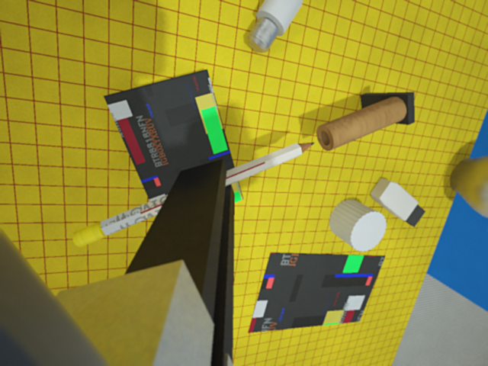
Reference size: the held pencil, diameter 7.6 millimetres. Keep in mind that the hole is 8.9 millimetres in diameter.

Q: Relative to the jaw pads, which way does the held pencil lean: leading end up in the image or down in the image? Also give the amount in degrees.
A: 0°
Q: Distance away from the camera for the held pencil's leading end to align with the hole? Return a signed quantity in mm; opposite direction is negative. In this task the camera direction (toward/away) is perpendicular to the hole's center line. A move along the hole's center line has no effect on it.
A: 1
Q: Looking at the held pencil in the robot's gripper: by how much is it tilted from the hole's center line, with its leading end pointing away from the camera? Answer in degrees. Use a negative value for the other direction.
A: 0
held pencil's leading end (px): [314, 142]
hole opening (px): [324, 138]
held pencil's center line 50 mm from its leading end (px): [232, 176]
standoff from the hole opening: 8 mm
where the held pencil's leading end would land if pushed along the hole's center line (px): [325, 138]
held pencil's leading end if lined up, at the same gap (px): [313, 142]
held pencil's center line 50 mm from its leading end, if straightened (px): [232, 176]
